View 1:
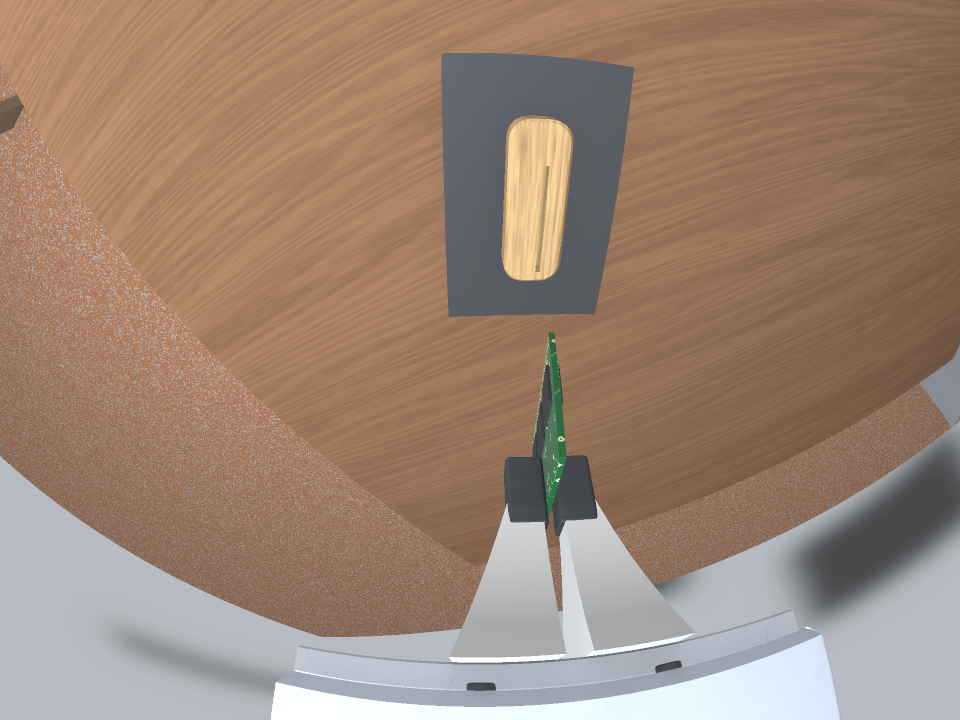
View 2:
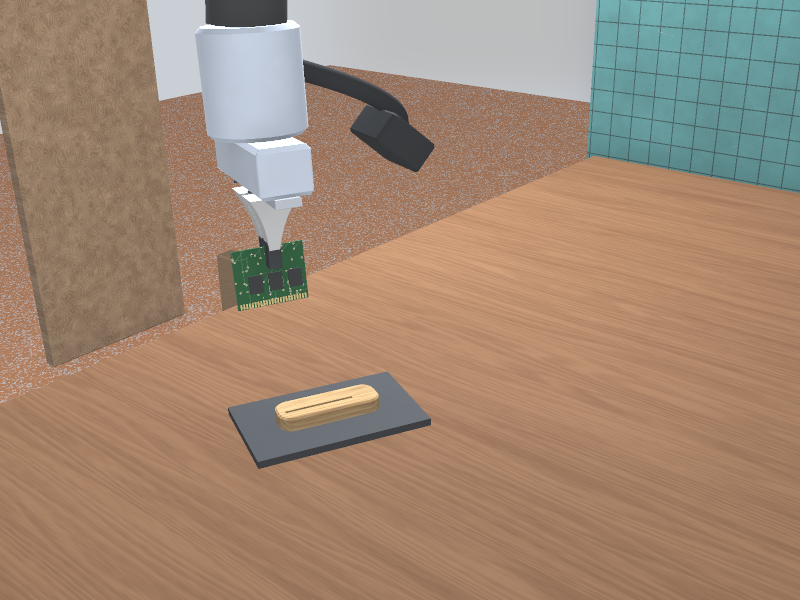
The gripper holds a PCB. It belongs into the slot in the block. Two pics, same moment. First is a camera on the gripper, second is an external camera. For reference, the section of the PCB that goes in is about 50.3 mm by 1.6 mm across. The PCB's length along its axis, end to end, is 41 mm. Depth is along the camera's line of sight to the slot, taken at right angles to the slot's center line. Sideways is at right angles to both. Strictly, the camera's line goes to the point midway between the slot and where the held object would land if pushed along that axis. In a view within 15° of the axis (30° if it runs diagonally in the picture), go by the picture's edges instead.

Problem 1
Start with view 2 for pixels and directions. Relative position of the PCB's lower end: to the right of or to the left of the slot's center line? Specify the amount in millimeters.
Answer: left, 26.8 mm
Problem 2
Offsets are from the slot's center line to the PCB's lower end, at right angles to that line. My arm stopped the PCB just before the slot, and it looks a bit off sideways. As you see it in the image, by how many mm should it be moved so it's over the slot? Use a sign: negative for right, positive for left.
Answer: -26.8 mm
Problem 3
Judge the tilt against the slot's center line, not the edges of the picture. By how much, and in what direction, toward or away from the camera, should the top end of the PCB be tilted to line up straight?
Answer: 7° toward the camera
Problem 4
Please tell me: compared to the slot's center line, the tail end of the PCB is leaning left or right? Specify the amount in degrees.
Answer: left, 3 deg
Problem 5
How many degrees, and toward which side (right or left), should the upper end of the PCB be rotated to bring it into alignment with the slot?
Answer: 3° to the right
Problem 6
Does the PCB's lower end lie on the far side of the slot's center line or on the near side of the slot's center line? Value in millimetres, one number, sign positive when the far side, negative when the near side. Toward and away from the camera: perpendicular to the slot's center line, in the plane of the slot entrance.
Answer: 5.2
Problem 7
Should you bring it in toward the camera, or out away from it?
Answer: In toward the camera
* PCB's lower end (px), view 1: (542, 395)
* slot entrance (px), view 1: (542, 221)
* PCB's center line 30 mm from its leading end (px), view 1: (545, 477)
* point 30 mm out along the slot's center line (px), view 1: (557, 252)
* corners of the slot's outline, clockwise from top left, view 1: (544, 165), (549, 166), (539, 272), (535, 272)
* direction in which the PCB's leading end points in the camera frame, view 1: [0.07, -0.67, 0.74]
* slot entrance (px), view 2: (319, 404)
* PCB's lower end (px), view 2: (273, 303)
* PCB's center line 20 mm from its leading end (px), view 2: (270, 276)
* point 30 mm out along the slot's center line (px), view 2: (316, 367)
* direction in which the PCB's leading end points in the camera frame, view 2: [0.08, 0.95, 0.30]
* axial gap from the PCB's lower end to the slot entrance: 79.4 mm
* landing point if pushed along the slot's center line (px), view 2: (281, 403)
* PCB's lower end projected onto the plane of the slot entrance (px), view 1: (510, 269)
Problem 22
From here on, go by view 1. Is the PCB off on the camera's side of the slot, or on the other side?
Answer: the other side
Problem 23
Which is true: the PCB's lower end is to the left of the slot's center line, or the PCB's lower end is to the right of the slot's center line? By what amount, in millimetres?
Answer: left, 20.7 mm
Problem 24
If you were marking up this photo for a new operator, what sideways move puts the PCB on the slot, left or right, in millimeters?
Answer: Right, 20.7 mm
